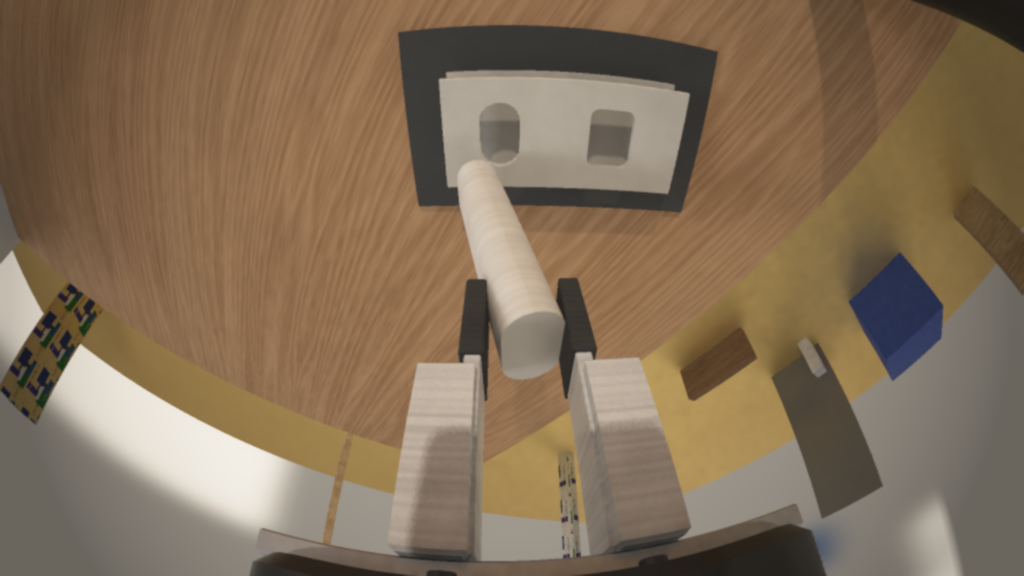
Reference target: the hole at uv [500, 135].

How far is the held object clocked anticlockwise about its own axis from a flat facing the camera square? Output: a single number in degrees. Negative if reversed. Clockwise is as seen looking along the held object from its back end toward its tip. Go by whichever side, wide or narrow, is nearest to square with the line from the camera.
-14

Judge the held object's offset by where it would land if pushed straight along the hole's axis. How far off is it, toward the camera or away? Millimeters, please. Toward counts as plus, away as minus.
-28 mm

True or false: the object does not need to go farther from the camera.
True

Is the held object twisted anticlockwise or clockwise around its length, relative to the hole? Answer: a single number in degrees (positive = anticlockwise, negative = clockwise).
0
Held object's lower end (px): (477, 189)
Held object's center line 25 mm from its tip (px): (485, 213)
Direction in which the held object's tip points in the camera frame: [-0.24, -0.67, 0.70]
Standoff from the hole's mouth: 12 mm
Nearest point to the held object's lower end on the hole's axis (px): (499, 143)
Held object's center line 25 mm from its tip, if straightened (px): (473, 213)
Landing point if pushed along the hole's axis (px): (479, 179)
